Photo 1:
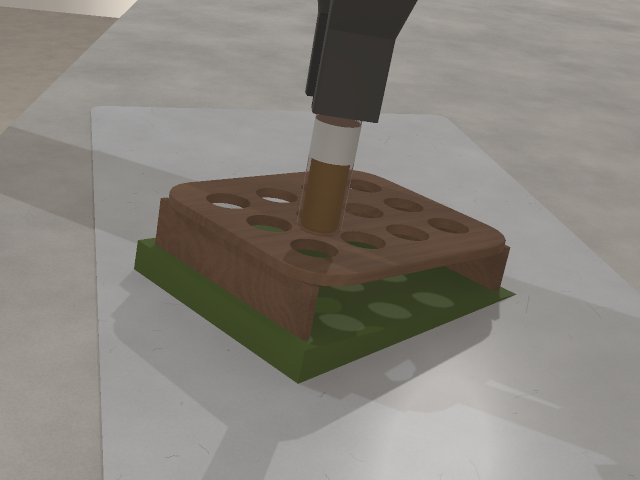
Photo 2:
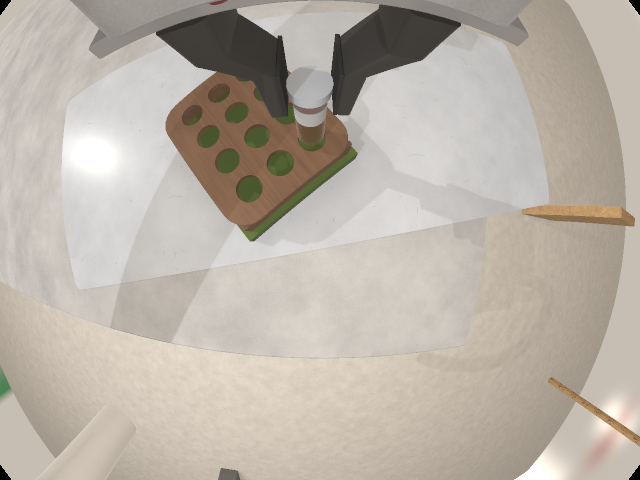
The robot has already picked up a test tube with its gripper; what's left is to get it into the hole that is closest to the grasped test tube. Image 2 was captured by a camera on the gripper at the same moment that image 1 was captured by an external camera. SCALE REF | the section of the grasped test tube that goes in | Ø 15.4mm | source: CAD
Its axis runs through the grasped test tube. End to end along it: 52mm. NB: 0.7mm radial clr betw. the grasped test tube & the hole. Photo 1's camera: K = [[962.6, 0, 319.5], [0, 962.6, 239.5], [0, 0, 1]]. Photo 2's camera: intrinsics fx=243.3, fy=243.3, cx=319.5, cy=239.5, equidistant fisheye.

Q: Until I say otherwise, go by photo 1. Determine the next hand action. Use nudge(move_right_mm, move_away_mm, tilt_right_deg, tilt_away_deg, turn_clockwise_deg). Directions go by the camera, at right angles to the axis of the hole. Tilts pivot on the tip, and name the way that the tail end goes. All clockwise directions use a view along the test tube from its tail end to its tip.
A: nudge(-0.2, -0.4, 0, 0, 0)
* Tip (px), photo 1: [318, 229]
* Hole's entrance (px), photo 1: [314, 248]
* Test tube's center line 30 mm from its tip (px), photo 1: [334, 144]
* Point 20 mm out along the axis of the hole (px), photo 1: [324, 193]
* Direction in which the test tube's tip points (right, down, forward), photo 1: [-0.17, 0.92, 0.34]
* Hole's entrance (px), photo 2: [311, 138]
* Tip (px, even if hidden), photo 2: [310, 133]
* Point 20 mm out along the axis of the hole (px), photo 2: [311, 124]
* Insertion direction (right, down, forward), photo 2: [-0.02, -0.02, 1.00]
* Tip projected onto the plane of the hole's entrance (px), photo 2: [311, 138]
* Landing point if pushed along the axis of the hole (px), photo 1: [315, 247]
